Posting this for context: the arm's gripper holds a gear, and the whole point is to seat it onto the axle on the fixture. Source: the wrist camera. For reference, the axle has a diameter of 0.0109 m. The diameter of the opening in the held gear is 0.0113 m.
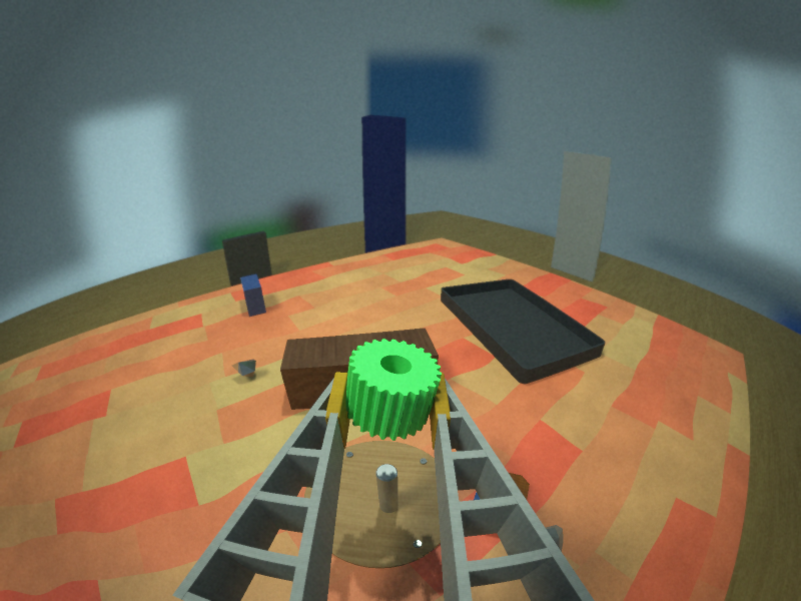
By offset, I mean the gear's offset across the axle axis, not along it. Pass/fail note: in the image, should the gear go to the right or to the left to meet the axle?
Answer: To the left
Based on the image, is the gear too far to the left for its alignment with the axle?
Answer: No
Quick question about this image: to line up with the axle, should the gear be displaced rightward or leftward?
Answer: It should be displaced leftward.
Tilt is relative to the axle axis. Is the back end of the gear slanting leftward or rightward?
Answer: It slants rightward.
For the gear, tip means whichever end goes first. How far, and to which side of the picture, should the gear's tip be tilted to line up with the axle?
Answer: 10° to the right
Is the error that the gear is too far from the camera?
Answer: No
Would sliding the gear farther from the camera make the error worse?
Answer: No
